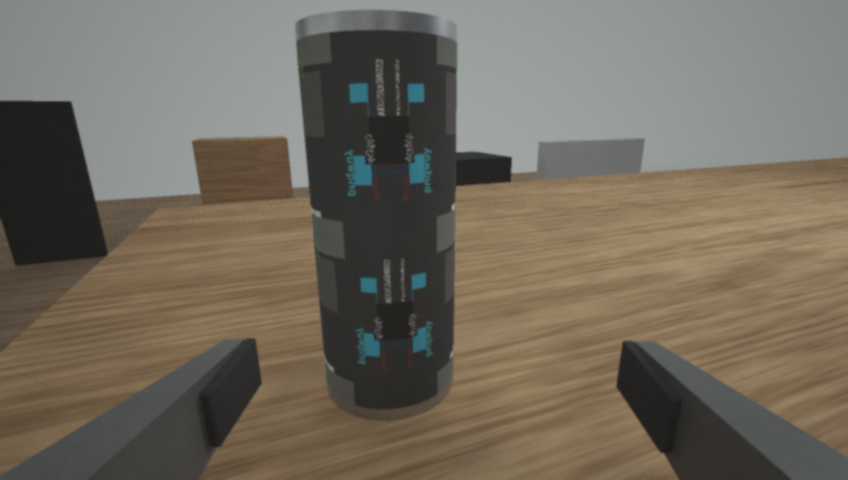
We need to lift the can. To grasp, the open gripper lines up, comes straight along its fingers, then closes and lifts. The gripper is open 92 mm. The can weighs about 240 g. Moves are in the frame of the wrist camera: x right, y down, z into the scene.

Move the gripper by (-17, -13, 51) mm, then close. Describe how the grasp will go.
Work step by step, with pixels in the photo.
Open fingertips: (268, 289) and (510, 289)
Their height above the table: 43 mm
Way in: clear.
The fingers overlap it by 20 mm from their tips.
Width at the pads: 50 mm
Once gripped, the pads press on it about 15° from head-on.
Weight: about 240 g
Center of mass: (385, 224)
The pads can hold that.
Answer: It's held firmly, and lifts cleanly.
